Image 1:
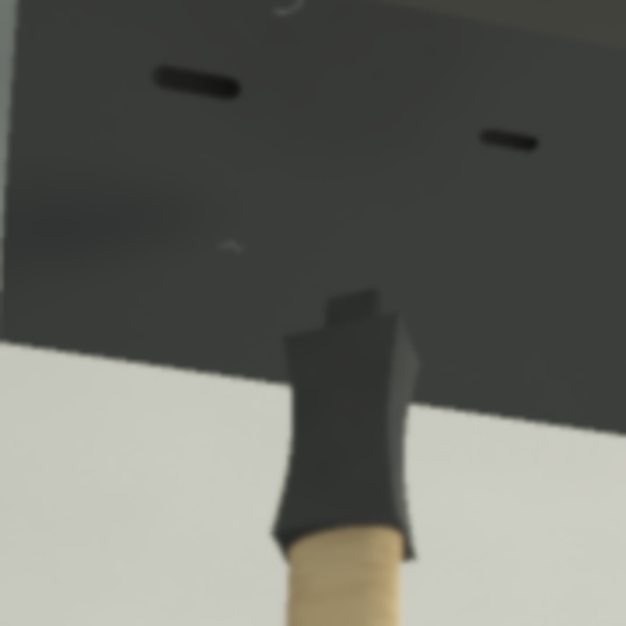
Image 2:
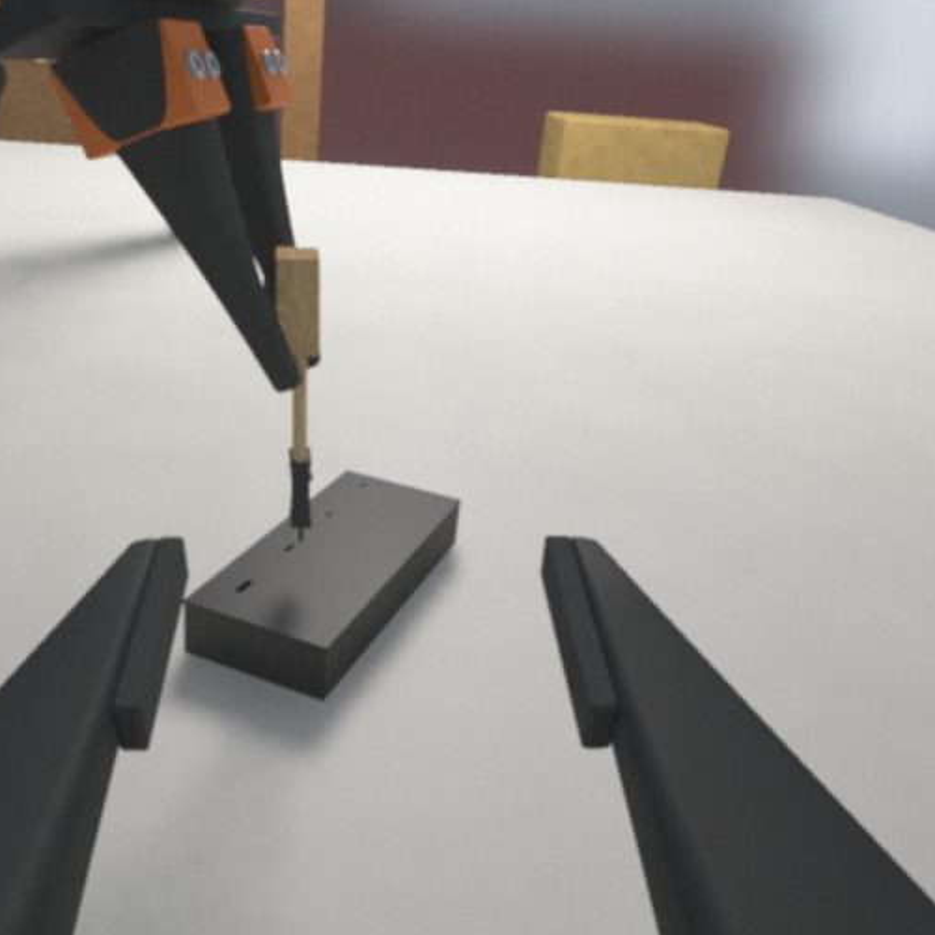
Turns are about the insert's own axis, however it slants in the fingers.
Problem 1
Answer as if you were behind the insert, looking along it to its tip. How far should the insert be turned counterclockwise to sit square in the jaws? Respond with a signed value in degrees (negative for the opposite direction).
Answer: -18
